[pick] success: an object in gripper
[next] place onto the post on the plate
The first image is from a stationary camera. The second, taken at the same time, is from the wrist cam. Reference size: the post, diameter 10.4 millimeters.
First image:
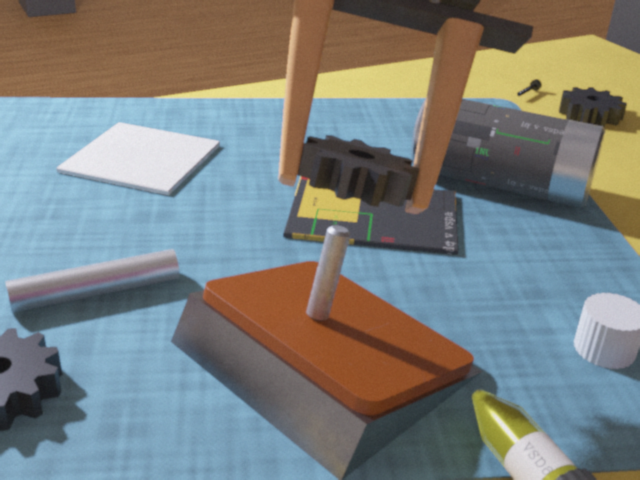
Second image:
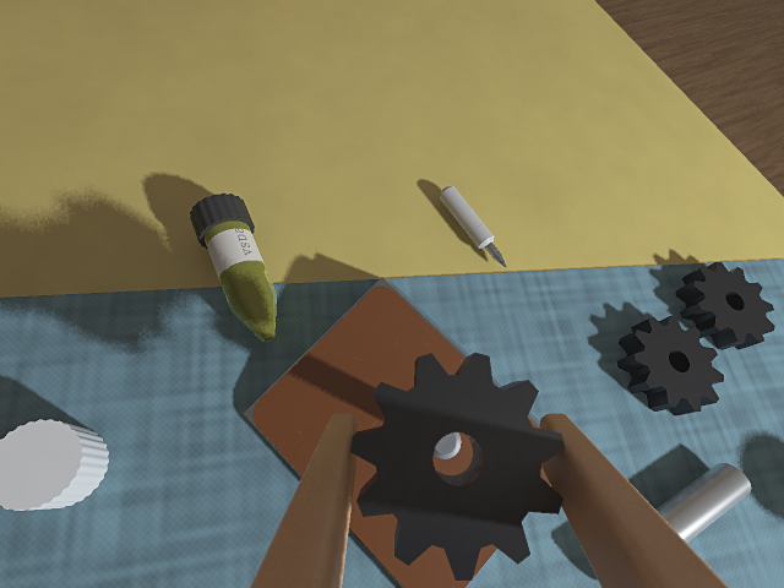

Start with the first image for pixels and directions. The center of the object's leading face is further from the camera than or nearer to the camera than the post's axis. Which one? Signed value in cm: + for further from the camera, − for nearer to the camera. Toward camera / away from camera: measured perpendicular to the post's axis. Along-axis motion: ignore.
0.06
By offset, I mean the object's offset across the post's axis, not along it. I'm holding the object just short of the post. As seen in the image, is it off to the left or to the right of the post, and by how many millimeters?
To the right, 0.9 mm
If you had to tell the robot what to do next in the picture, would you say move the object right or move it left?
I'd say move it left.
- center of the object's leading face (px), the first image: (353, 184)
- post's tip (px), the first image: (340, 228)
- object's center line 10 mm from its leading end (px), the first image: (359, 162)
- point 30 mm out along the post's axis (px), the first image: (357, 163)
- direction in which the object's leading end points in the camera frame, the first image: [-0.23, 0.91, 0.36]
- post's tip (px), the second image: (444, 441)
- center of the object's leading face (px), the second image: (450, 451)
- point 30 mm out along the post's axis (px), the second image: (459, 454)
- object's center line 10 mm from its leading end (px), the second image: (456, 456)
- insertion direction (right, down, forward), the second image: [0.00, 0.23, 0.97]
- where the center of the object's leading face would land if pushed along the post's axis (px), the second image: (441, 443)
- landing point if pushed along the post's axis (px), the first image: (342, 228)
